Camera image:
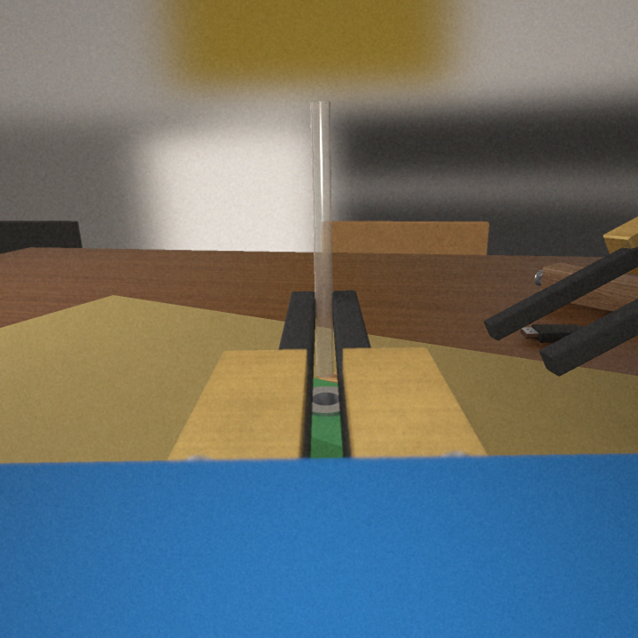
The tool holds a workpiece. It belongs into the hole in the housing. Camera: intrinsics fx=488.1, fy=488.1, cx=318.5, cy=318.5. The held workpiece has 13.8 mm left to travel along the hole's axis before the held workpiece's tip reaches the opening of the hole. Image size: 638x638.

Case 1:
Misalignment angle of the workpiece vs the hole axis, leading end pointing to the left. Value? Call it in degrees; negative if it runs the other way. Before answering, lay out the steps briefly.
Leading end at (325, 374)
50 mm back along its center line: (322, 249)
If it were straight, that would be at (322, 249)
The difference has a component of 0.0 px to the right
At about 2.72 px/mm, that's 0.0 / 2.72 = 0.0 mm
Its top leans asin(0.0 / 50) = 0° that way
Answer: 0
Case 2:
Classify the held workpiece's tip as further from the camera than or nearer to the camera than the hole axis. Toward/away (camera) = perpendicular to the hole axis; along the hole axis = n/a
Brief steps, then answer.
Leading end at (325, 374), hole at (325, 398)
Gap along the axis ≈ 13.8 mm
Pushed straight in, it lands at (325, 405)
Its miss has a component of 6.5 px nearer to the camera
Scale that way ≈ 1.14 px/mm
Offset = 6.5 / 1.14 = 5.7 mm
Answer: Nearer
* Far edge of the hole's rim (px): (325, 392)
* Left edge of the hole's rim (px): (311, 399)
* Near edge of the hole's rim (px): (326, 405)
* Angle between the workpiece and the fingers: 89°
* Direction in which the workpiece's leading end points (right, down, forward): [0.02, 0.95, 0.32]
